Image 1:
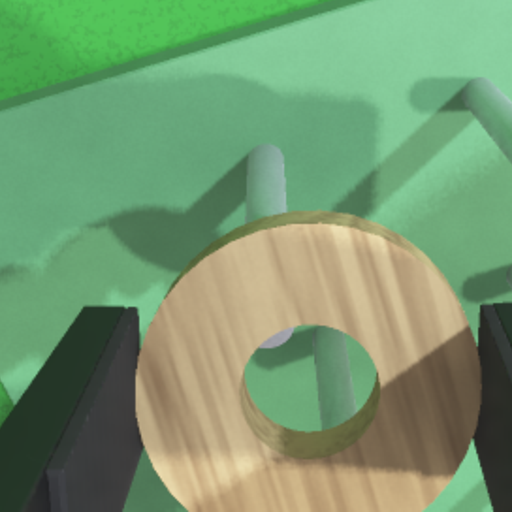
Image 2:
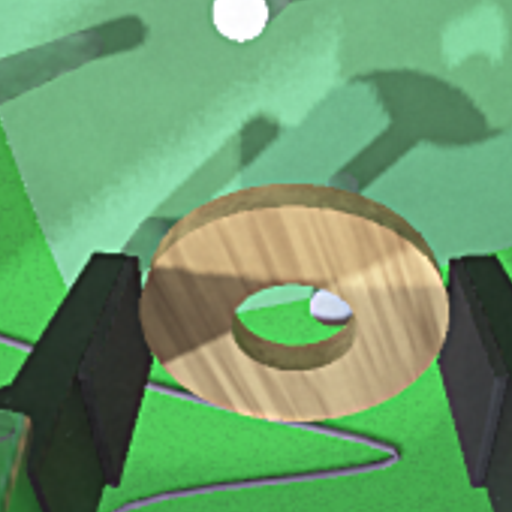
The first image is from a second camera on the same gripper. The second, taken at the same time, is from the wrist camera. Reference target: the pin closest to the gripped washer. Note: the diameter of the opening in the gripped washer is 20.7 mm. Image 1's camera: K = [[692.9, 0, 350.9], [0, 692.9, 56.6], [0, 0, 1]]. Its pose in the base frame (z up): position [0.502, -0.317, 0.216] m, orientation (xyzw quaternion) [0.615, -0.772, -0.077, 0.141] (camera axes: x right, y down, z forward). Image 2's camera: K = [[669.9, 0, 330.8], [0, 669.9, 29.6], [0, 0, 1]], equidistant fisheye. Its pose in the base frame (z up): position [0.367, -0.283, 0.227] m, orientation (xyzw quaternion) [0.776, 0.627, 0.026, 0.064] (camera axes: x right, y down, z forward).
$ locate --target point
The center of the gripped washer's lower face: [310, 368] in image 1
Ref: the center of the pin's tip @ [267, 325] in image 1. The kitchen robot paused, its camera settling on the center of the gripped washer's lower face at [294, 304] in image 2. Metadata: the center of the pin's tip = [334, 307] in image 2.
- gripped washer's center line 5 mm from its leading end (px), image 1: [310, 386]
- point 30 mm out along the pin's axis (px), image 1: [269, 490]
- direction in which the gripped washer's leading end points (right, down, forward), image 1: [-0.04, -0.09, 1.00]
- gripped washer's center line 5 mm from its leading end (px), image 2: [294, 324]
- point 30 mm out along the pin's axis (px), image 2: [326, 412]
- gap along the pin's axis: 6 mm
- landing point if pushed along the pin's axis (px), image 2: [297, 288]
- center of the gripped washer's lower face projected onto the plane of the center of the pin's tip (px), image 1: [308, 343]
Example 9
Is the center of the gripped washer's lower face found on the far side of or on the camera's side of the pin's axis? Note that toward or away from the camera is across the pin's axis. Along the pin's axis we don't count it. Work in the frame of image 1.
far side
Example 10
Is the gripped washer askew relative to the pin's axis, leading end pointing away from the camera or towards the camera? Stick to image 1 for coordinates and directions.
away
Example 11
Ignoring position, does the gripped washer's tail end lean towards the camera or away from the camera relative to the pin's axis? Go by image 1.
towards
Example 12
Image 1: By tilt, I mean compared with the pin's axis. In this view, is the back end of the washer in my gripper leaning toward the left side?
Yes
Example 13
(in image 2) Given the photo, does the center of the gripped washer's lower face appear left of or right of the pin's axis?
left
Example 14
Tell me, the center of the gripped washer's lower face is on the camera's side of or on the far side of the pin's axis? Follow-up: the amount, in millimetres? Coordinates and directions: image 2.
camera's side, 3 mm
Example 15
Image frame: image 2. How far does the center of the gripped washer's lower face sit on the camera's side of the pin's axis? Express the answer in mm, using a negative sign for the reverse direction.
3
